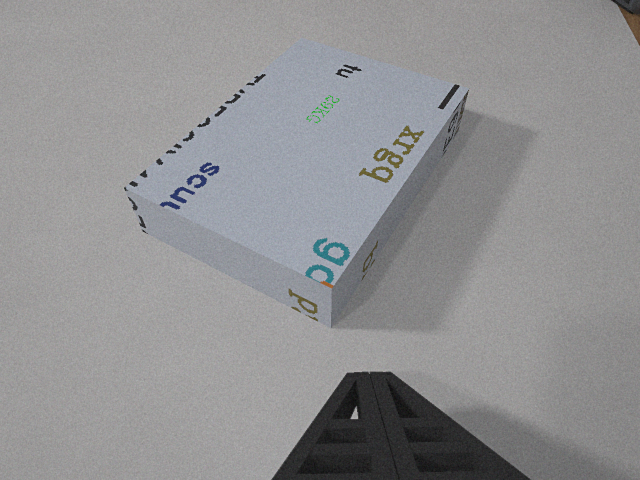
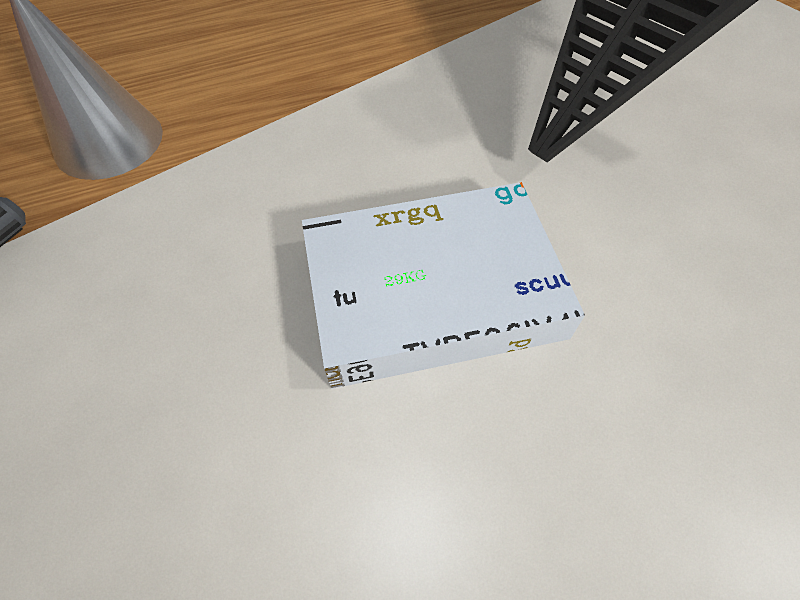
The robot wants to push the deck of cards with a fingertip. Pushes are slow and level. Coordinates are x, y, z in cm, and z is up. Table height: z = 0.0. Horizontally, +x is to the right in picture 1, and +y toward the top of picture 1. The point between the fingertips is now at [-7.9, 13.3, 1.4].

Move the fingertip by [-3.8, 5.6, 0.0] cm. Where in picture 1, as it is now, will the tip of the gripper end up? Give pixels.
[219, 188]

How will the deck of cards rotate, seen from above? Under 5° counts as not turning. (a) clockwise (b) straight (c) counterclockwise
a

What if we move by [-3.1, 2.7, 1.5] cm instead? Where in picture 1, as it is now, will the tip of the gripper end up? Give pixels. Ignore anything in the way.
[219, 235]
